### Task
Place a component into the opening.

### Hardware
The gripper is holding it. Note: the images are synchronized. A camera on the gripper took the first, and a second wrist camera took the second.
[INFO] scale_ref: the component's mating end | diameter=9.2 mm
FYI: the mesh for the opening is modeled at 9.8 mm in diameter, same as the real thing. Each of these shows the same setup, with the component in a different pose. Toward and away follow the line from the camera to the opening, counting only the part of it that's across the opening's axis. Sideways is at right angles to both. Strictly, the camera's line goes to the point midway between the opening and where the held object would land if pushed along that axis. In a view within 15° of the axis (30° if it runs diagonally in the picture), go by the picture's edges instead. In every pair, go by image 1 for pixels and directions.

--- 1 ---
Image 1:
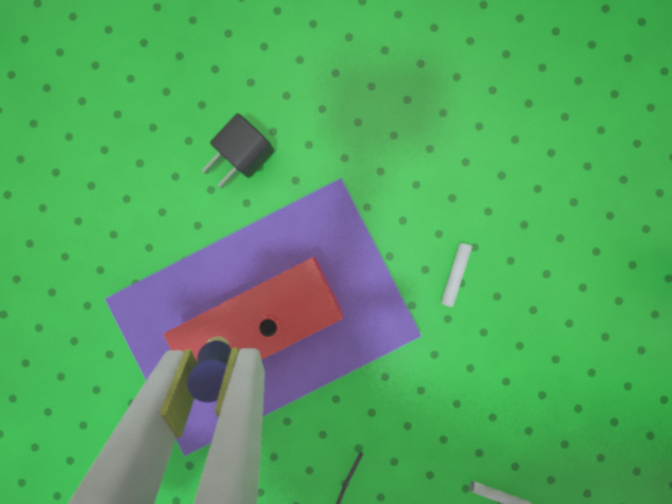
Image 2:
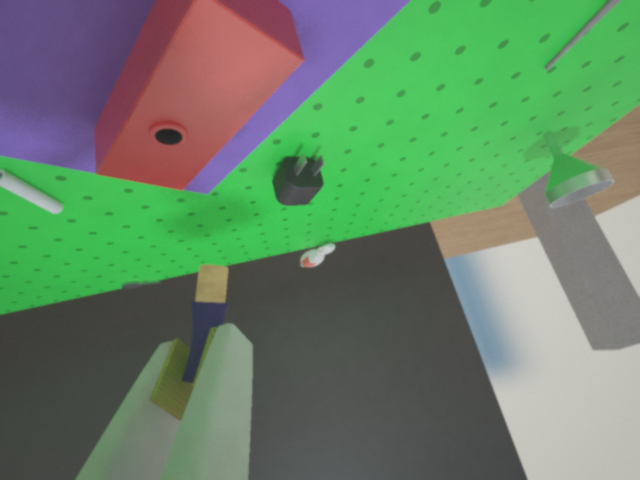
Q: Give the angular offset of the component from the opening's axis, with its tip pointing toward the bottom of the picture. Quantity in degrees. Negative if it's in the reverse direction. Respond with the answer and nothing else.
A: 1

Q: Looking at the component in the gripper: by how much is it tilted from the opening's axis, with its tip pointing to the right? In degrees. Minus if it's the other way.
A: -17

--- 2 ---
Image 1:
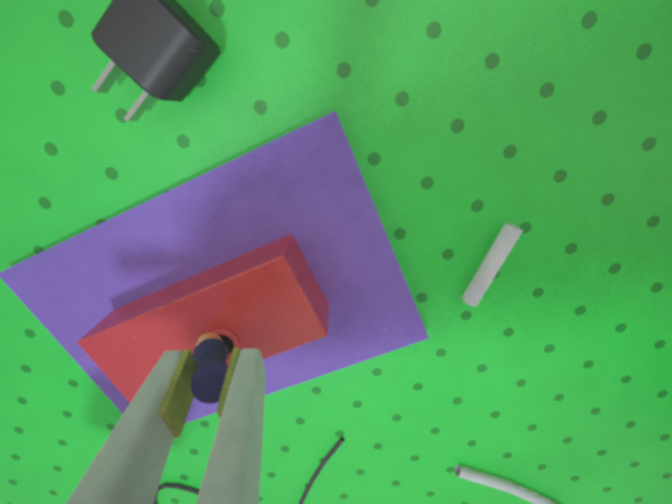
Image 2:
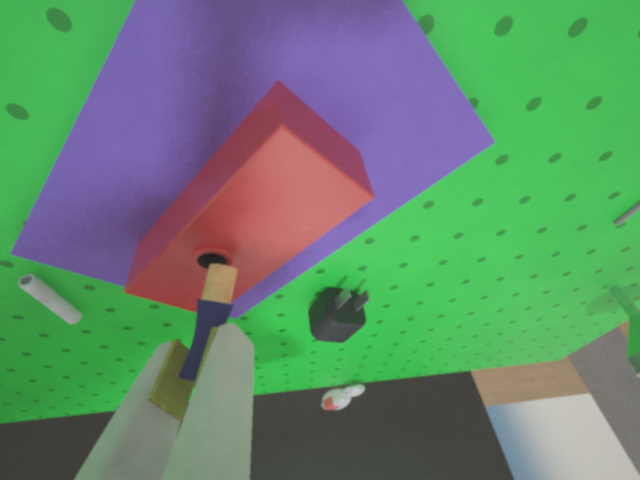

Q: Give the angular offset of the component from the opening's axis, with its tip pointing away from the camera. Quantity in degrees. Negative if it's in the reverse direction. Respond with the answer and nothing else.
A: 27

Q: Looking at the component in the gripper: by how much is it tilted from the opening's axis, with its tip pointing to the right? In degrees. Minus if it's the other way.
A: -11

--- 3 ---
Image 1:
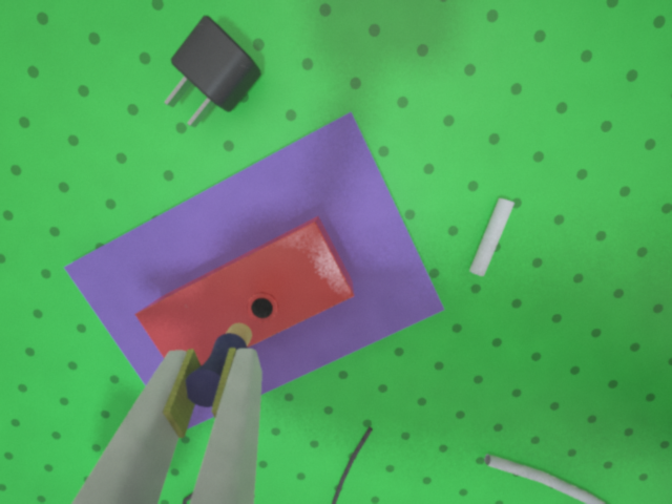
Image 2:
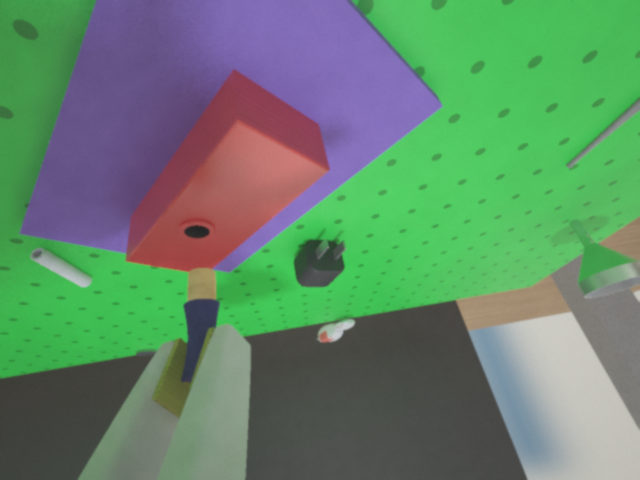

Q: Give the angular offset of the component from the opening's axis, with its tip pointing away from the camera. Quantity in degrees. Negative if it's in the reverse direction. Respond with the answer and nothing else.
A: 0

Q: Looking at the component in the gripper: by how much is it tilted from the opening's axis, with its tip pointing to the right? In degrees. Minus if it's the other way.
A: 0
